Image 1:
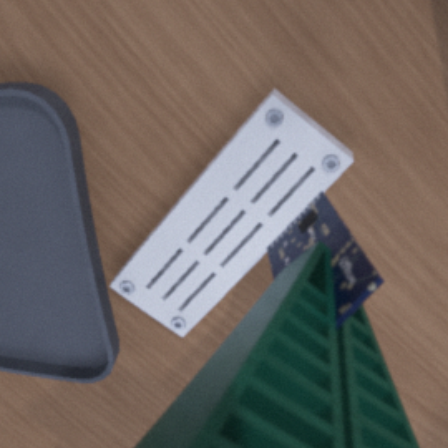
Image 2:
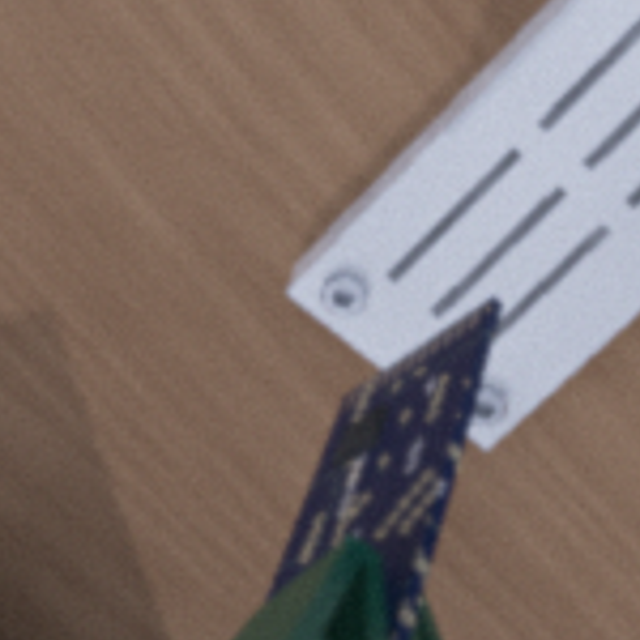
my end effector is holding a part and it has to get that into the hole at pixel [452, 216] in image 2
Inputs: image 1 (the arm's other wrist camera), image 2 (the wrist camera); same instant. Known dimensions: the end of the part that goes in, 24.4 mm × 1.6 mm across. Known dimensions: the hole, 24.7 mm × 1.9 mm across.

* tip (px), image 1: [295, 221]
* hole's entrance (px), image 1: [290, 192]
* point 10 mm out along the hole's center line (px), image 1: [289, 204]
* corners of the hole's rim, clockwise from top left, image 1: [311, 165], [316, 169], [270, 217], [266, 214]
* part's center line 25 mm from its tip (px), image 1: [307, 249]
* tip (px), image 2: [421, 351]
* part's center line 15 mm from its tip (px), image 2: [391, 440]
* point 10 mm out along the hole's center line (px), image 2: [450, 250]
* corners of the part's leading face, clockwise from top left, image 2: [344, 394], [493, 293], [504, 303], [354, 403]
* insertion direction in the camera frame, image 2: [0.05, -0.36, 0.93]
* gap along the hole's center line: 29 mm
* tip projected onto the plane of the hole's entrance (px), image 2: [432, 242]
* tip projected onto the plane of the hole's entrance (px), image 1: [298, 182]

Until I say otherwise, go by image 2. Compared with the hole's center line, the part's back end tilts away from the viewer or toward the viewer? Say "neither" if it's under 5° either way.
away

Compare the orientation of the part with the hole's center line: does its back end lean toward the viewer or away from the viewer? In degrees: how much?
away, 11°

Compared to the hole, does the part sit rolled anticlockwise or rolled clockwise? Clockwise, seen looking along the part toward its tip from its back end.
clockwise

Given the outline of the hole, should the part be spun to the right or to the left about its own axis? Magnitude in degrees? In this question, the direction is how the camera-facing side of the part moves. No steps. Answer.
left, 4°

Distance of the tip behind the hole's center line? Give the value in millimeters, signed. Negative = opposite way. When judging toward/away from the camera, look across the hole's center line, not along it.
+4

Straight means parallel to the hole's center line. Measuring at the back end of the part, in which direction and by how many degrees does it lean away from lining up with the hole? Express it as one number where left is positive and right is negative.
+8°

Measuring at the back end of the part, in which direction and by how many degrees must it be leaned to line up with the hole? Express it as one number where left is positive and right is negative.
-8°
